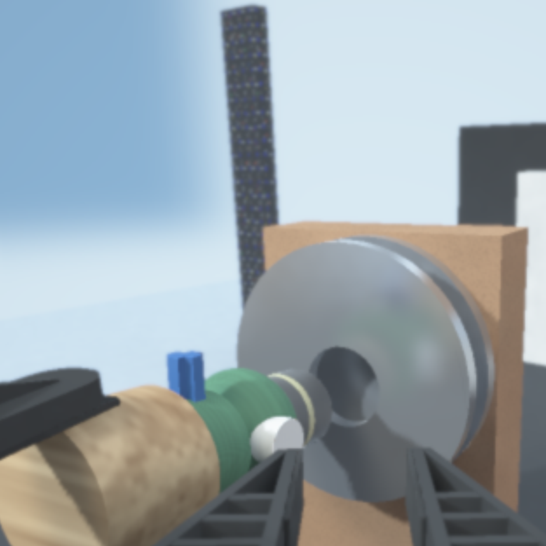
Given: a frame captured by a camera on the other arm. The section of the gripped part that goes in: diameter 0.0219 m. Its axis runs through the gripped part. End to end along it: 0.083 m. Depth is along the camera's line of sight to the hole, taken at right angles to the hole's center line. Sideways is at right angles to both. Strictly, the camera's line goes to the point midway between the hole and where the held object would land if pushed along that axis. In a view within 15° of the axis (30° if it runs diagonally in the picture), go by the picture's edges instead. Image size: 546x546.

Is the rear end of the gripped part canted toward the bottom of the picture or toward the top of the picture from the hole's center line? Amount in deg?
Up, 4°
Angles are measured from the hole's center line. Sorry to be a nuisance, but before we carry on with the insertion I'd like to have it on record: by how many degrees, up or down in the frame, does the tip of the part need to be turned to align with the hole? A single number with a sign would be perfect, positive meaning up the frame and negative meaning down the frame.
+4°
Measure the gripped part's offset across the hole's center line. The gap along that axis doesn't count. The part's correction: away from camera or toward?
Toward the camera.
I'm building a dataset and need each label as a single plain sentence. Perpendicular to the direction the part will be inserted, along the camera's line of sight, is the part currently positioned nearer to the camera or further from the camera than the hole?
It is positioned further from the camera.
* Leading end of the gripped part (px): (301, 406)
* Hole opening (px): (342, 387)
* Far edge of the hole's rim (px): (313, 402)
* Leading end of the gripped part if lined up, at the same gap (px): (323, 397)
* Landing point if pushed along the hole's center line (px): (321, 395)
